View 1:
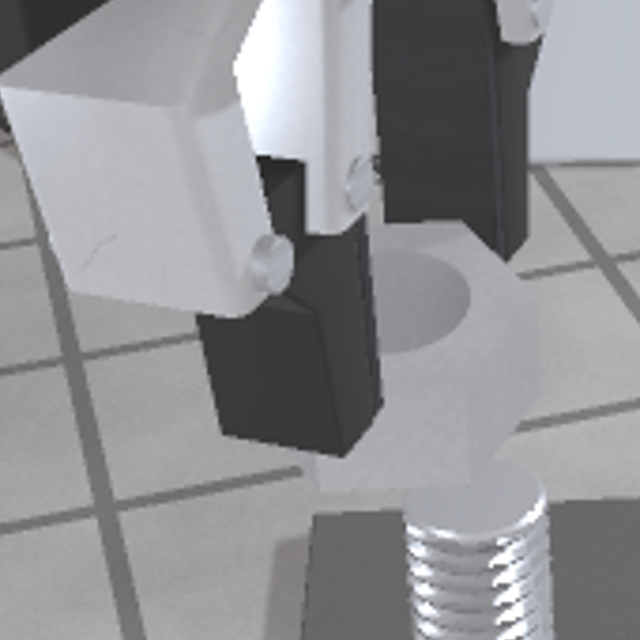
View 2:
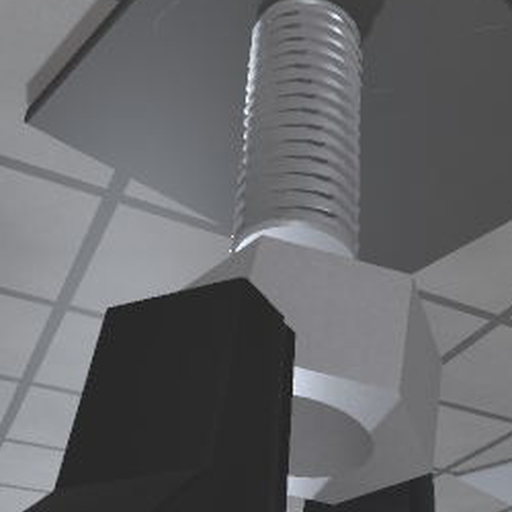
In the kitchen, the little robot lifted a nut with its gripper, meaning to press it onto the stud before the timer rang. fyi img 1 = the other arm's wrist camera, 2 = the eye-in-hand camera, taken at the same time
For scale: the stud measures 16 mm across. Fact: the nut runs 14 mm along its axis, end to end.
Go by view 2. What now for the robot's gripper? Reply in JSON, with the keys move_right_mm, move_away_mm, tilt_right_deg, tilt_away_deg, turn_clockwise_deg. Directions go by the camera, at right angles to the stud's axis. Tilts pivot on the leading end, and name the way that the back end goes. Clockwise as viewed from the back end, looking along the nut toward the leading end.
{"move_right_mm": -2.3, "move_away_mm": 7.3, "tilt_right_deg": 7, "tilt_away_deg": 6, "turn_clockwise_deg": 0}
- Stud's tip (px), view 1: (473, 494)
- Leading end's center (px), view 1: (397, 405)
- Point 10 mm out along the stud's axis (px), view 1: (468, 415)
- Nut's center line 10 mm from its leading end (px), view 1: (389, 329)
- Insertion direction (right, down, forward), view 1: [0.06, 0.85, 0.52]
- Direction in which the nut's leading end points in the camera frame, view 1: [0.06, 0.76, 0.65]
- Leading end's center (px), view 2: (311, 327)
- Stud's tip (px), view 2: (294, 262)
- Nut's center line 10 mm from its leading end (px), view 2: (295, 407)
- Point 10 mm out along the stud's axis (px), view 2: (290, 333)
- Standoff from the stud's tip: 13 mm
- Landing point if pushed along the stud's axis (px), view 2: (316, 227)
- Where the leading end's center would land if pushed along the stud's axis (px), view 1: (406, 512)
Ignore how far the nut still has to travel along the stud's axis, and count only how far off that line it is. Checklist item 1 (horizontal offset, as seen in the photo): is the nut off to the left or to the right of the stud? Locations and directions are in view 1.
Left
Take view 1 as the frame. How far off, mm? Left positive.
7 mm
